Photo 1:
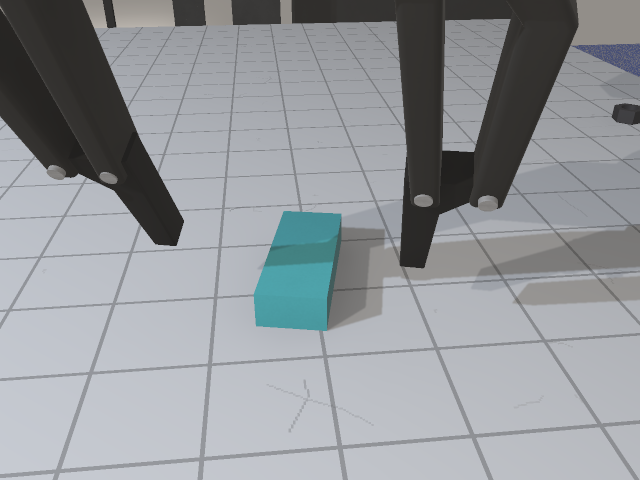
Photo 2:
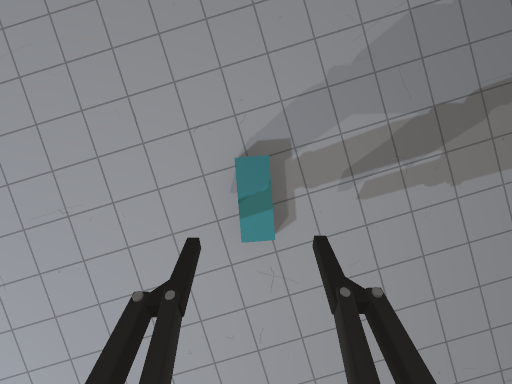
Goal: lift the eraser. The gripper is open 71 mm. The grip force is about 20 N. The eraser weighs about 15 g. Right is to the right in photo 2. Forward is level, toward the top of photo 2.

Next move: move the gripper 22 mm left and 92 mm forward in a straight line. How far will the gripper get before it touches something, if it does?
All the way
